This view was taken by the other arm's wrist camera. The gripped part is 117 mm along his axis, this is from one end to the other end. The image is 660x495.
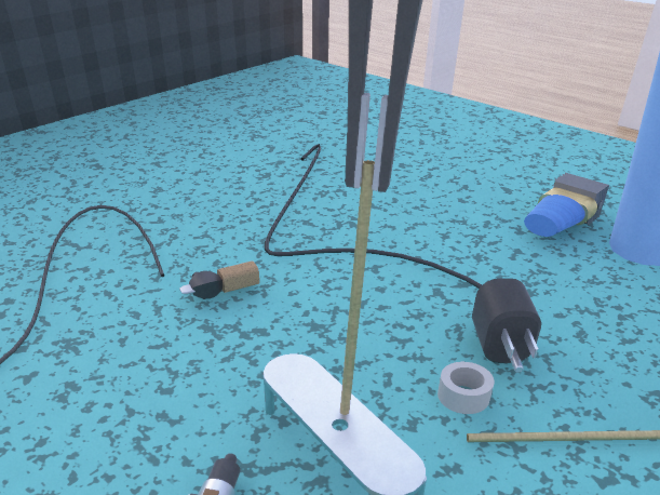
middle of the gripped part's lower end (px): [344, 411]
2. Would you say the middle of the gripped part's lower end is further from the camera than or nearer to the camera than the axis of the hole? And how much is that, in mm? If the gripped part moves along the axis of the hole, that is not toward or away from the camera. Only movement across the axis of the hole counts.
further, 8.2 mm
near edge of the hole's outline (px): [339, 430]
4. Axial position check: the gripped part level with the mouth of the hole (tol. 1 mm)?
yes
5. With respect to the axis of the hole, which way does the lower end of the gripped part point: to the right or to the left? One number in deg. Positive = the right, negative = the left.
-2
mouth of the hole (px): [340, 424]
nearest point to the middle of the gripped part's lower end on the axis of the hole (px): [340, 424]
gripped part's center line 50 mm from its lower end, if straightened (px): [348, 325]
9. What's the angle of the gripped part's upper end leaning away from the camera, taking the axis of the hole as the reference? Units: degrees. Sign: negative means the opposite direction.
4
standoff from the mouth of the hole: 0.6 mm
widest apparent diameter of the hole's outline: 17 px
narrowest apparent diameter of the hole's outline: 12 px
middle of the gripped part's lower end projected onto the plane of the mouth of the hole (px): [344, 412]
